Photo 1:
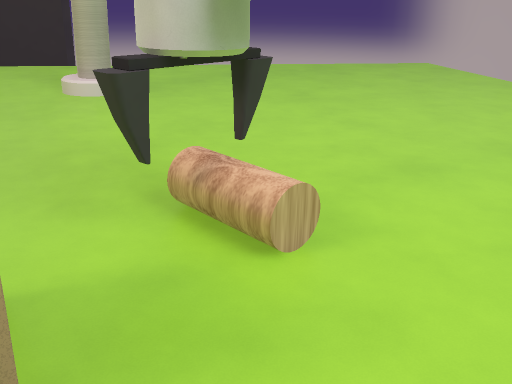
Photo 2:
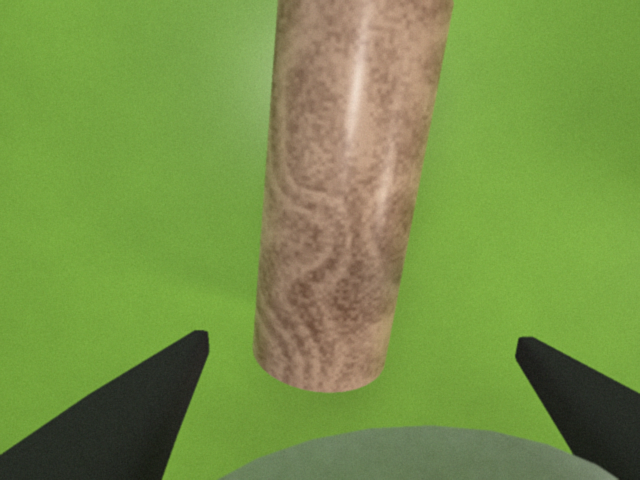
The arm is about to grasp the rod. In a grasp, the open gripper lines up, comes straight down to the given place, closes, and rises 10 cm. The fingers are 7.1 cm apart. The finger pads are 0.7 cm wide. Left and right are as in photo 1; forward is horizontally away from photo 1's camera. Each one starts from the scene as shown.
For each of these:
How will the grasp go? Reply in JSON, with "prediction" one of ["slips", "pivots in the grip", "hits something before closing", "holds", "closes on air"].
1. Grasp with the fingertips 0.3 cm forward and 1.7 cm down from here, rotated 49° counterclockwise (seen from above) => {"prediction": "slips"}
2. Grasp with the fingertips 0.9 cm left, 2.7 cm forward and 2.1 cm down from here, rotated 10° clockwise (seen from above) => {"prediction": "closes on air"}
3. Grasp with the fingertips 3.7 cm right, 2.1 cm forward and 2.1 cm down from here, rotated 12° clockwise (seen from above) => {"prediction": "hits something before closing"}
